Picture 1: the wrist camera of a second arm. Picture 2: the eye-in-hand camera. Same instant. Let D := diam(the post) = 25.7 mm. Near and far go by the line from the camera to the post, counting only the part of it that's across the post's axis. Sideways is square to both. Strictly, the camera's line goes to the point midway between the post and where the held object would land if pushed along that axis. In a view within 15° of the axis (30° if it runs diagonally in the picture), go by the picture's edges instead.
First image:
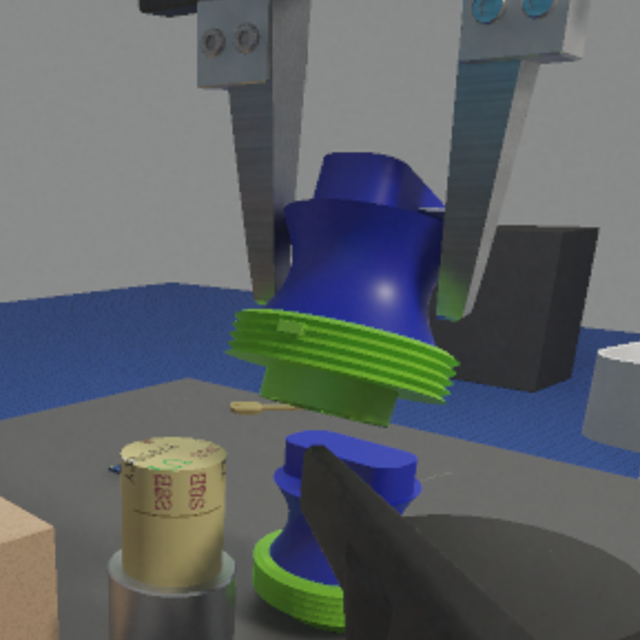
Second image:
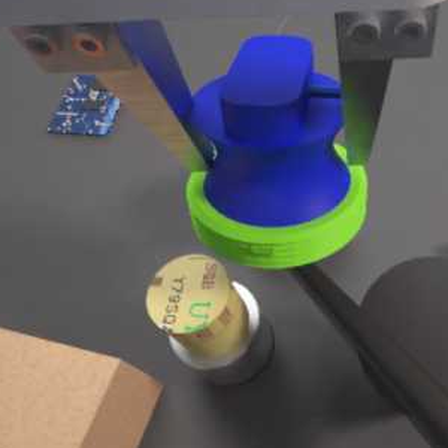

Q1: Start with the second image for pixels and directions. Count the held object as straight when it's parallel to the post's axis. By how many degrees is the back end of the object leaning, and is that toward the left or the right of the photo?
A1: 13°, toward the right.
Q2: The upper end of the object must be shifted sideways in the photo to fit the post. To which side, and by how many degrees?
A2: Left, 13°
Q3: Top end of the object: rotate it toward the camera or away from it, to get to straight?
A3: Toward
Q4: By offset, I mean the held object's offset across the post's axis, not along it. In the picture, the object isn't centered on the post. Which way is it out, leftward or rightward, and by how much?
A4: Rightward, 34.4 mm
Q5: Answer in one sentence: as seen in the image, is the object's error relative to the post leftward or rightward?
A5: Its error is rightward.
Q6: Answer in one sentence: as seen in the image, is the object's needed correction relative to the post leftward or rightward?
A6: Its needed correction is leftward.
